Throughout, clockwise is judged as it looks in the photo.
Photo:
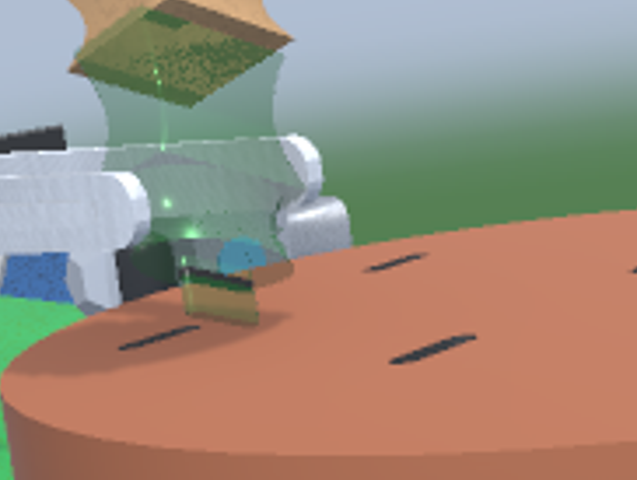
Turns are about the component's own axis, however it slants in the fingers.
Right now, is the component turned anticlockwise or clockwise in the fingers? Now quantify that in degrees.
clockwise, 13 deg
